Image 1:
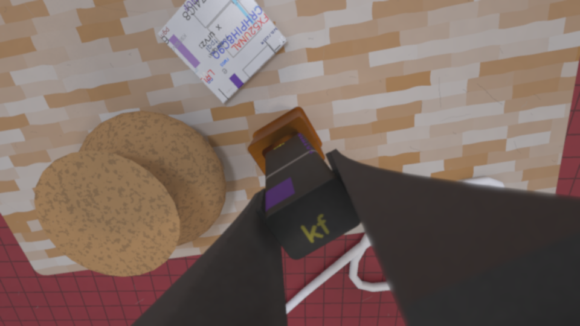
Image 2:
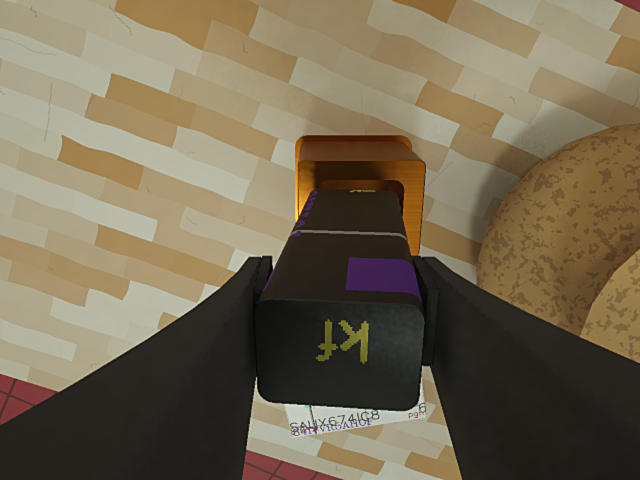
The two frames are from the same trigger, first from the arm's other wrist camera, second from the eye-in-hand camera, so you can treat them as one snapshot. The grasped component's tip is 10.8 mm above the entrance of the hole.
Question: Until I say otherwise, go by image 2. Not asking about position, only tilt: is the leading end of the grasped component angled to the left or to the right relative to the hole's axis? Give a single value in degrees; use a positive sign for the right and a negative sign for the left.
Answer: 5
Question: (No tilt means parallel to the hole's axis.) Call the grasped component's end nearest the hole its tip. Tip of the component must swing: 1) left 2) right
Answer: 1
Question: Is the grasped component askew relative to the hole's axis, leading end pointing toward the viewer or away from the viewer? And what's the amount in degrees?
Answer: Away, 3°
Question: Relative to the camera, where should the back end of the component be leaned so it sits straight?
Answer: Away from the camera
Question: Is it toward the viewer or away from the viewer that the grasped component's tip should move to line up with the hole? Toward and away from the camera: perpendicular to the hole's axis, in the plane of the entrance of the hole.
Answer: Away
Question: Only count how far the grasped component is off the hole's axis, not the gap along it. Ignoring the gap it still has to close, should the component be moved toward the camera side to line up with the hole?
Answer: No
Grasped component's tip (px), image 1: (291, 156)
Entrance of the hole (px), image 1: (286, 153)
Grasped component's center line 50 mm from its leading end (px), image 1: (303, 189)
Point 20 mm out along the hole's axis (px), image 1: (285, 164)
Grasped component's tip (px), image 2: (352, 221)
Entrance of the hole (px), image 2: (360, 211)
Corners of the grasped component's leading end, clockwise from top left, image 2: (308, 188), (398, 190), (395, 252), (308, 249)
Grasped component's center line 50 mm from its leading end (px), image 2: (344, 290)
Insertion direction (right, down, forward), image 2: [0.00, -0.35, 0.94]
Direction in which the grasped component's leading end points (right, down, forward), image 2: [0.10, -0.32, 0.94]
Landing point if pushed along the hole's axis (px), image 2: (350, 210)
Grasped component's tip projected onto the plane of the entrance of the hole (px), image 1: (291, 151)
